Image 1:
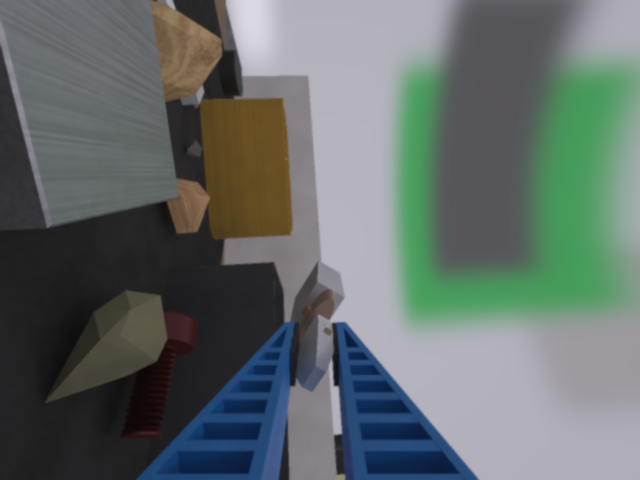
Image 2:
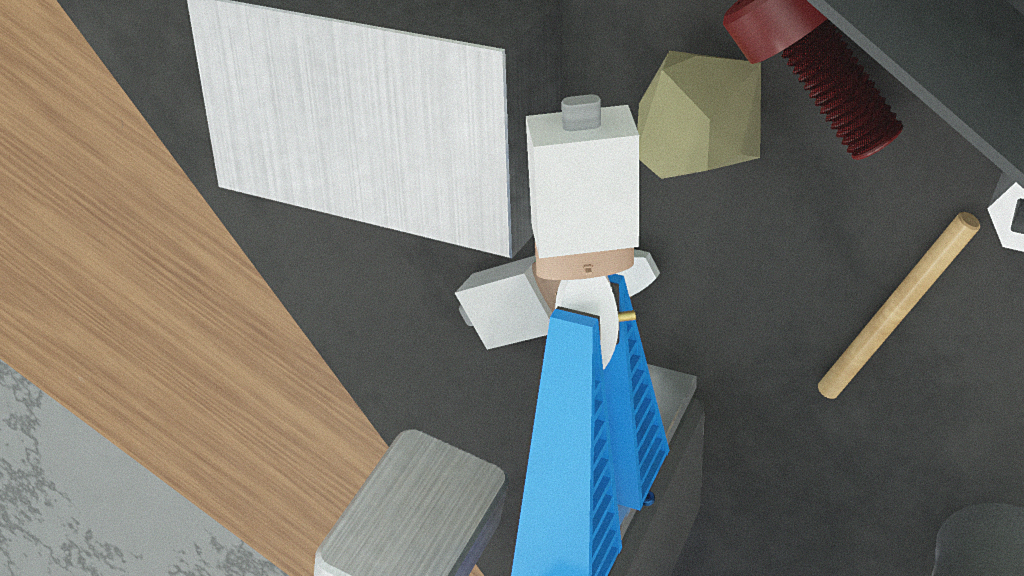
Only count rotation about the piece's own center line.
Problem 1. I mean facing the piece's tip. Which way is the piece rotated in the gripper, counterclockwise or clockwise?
counterclockwise
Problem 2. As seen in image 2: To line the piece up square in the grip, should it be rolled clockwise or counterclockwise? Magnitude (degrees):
clockwise, 31 degrees
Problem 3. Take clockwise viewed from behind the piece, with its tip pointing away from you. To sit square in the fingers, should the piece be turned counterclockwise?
yes
